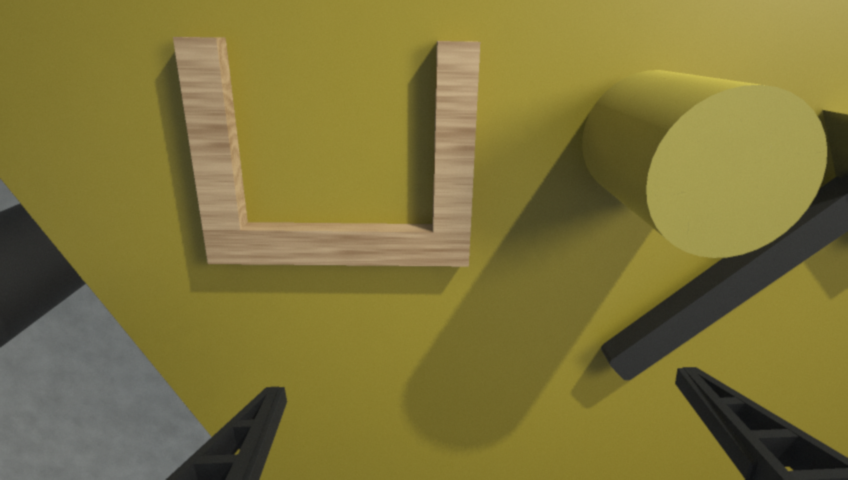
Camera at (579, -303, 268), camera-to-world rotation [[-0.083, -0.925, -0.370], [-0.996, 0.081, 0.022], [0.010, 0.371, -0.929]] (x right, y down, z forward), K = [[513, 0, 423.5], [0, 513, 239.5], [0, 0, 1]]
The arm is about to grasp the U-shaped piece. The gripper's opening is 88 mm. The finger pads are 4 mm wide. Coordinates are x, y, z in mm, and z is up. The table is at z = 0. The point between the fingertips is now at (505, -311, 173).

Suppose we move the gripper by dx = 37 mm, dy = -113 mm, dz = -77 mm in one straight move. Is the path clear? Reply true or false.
true
